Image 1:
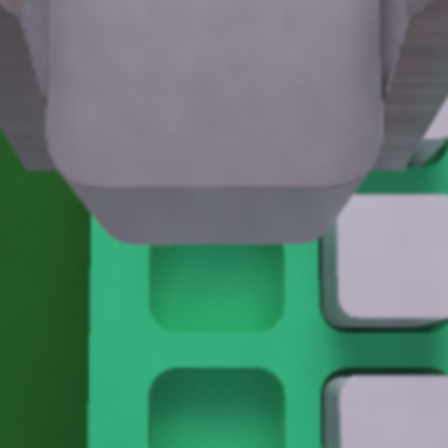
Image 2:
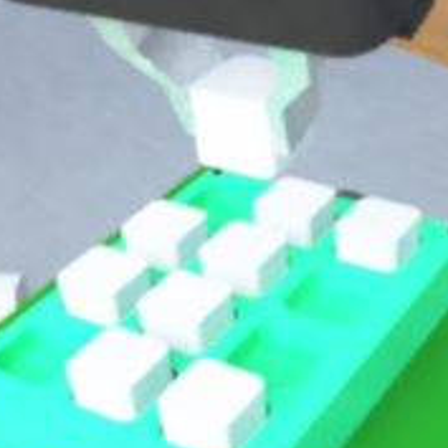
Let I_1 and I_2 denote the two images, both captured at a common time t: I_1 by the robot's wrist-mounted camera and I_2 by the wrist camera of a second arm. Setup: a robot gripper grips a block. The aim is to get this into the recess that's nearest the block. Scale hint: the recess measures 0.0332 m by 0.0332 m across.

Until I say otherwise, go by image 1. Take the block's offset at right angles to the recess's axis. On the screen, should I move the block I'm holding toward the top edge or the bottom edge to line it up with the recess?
bottom
